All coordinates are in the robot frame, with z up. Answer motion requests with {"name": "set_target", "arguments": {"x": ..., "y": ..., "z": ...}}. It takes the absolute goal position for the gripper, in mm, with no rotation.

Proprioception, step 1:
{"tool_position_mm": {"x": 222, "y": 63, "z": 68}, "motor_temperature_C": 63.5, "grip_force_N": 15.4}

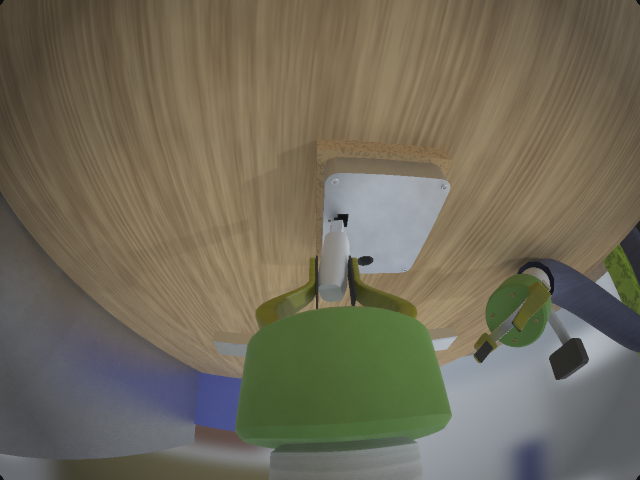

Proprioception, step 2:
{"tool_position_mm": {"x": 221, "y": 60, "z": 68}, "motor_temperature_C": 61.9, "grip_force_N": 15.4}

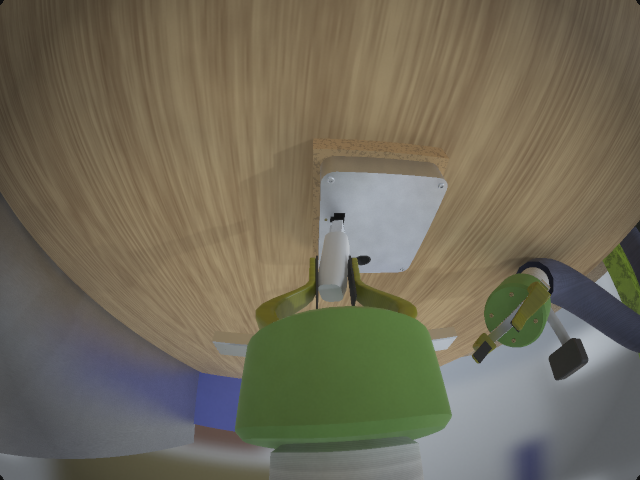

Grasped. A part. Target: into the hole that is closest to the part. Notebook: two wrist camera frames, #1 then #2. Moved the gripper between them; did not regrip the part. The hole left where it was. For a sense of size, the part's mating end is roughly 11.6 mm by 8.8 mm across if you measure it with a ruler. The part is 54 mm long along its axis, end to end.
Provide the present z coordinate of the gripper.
68 mm
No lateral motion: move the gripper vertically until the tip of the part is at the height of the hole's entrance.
{"name": "set_target", "arguments": {"x": 221, "y": 60, "z": 64}}
